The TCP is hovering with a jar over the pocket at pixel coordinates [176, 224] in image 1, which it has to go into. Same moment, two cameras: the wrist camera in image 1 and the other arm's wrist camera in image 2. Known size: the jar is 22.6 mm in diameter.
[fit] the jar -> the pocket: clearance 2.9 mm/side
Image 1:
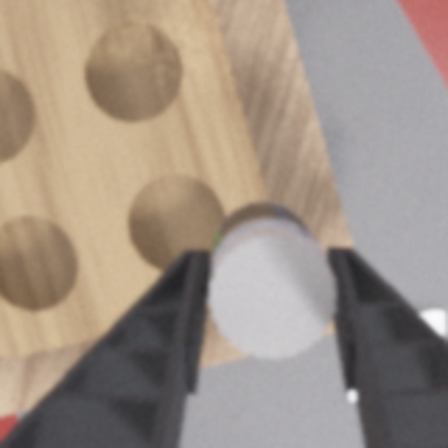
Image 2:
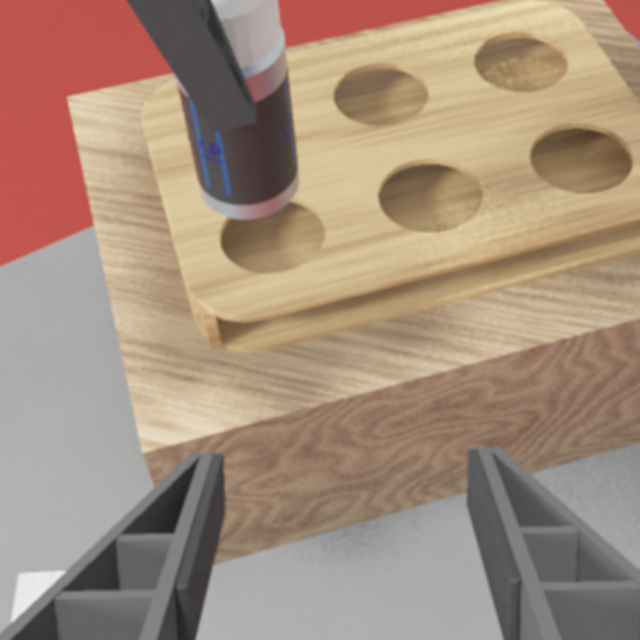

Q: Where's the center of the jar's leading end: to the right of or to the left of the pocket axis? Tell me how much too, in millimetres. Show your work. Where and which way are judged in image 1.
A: Leading end at (262, 248), pocket at (176, 224)
Gap along the axis ≈ 41.3 mm
Pushed straight in, it lands at (262, 225)
Its miss has a component of 86.3 px right
Scale that way ≈ 3.57 px/mm
Offset = 86.3 / 3.57 = 24.2 mm
Final answer: 24.2 mm right
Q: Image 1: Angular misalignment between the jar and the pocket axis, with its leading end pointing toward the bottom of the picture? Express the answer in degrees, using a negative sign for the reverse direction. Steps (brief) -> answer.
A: Leading end at (262, 248)
50 mm back along its center line: (271, 291)
If it were straight, that would be at (260, 291)
The difference has a component of 0.6 px toward the top of the picture
At about 5.61 px/mm, that's 0.6 / 5.61 = 0.1 mm
Its tail end leans asin(0.1 / 50) = 0° that way
Final answer: 0
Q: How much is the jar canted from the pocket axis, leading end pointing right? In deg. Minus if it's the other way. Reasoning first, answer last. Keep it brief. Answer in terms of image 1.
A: Leading end at (262, 248)
50 mm back along its center line: (271, 291)
If it were straight, that would be at (260, 291)
The difference has a component of 10.8 px right
At about 5.77 px/mm, that's 10.8 / 5.77 = 1.9 mm
Its tail end leans asin(1.9 / 50) = 2° that way, so its leading end points left
Final answer: -2
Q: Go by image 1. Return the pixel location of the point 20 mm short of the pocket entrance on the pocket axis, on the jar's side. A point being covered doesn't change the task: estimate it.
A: (168, 234)
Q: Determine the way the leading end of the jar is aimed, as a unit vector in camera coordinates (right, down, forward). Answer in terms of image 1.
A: [-0.04, -0.02, 1.00]
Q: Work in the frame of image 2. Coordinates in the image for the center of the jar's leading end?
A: (250, 187)
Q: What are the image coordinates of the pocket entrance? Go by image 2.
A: (272, 233)
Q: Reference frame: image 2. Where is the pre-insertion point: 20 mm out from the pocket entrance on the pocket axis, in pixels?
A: (264, 179)
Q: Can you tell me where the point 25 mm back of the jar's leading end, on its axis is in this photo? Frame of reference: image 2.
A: (237, 105)
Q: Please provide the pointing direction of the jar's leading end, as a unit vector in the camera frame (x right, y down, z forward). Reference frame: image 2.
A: [0.05, 0.61, 0.79]
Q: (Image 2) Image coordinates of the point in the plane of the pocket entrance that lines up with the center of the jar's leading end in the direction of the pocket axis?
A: (268, 303)
